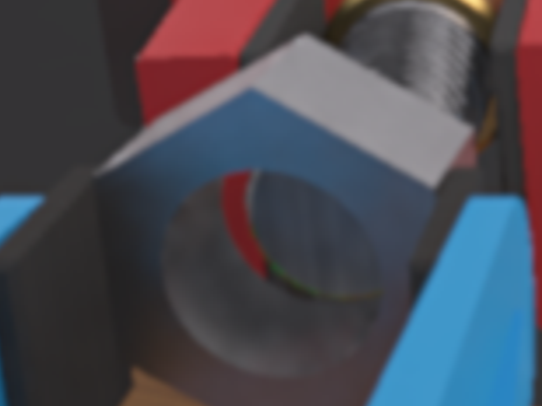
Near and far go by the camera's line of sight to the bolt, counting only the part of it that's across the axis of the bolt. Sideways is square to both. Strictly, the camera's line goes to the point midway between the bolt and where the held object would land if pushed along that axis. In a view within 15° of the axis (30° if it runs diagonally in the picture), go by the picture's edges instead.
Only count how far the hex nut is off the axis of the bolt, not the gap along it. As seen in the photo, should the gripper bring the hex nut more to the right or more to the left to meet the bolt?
It should bring it more to the right.

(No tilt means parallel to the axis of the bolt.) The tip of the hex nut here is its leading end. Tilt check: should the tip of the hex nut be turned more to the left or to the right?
left

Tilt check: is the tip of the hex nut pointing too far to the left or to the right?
right

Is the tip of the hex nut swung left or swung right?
It's swung right.
